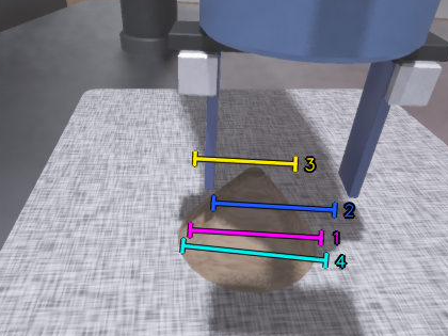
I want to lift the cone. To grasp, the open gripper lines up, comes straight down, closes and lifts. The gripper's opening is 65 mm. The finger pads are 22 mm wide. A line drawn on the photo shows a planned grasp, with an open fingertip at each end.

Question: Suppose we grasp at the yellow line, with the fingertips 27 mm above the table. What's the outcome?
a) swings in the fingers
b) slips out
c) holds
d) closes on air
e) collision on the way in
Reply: d
